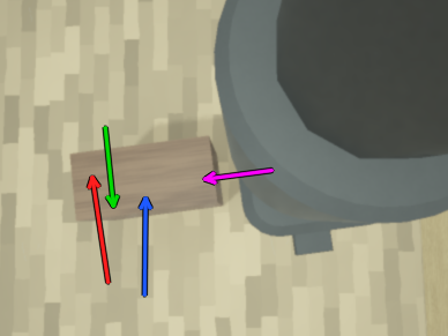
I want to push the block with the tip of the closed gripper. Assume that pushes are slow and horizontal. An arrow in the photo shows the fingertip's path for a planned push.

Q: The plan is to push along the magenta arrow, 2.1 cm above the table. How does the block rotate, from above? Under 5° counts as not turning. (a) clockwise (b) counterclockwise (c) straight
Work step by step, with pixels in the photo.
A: The push goes from (271, 170) to (205, 179).
In the photo, it goes mostly left.
The center of mass is at (156, 183).
The push's line passes through the center of mass.
Pushing left, through the center of mass, slides it with almost no turn.
Answer: c
